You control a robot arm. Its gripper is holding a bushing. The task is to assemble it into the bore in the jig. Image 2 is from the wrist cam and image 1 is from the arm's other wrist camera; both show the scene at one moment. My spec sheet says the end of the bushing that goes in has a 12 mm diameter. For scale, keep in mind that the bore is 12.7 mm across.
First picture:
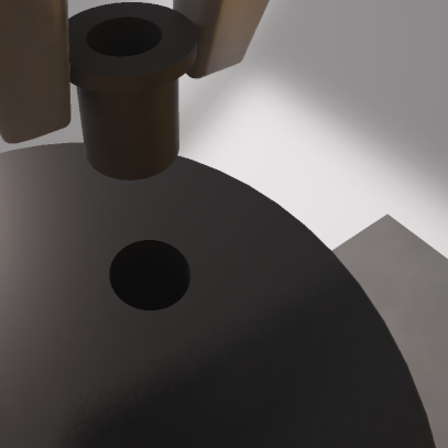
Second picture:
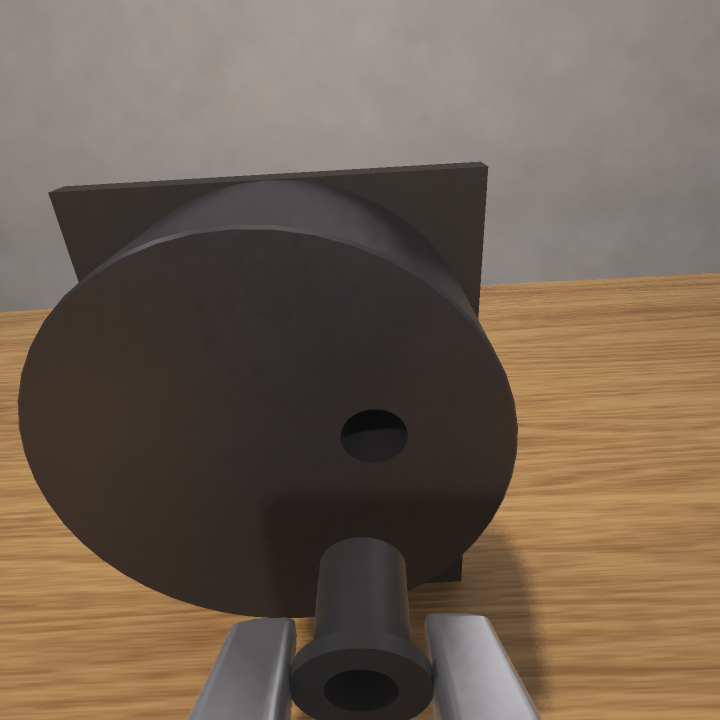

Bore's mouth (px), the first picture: (149, 273)
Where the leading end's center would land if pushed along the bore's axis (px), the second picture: (359, 440)
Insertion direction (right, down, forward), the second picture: [-0.02, -0.48, 0.88]

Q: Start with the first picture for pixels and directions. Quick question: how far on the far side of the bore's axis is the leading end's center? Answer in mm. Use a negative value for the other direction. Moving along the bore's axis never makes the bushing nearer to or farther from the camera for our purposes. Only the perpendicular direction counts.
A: -2

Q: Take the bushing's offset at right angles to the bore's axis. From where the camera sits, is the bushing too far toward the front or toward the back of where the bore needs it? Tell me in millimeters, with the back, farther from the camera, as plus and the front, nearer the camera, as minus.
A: -2 mm
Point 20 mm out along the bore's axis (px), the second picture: (379, 518)

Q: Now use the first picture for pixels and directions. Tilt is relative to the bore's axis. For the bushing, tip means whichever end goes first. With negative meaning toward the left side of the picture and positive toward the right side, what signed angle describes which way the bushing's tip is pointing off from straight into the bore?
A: +2°

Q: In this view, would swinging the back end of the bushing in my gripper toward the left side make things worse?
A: Yes
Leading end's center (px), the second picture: (362, 567)
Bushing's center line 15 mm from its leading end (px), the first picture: (124, 45)
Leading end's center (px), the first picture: (132, 145)
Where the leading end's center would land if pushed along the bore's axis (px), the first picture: (136, 285)
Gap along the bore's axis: 28 mm

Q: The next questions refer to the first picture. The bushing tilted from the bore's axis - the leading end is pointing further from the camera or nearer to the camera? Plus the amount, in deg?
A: Further, 1°

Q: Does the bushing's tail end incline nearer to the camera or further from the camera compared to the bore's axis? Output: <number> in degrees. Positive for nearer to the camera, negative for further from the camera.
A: 1
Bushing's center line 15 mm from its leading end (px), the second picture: (361, 679)
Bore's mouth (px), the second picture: (374, 436)
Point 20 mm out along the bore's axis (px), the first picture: (148, 178)
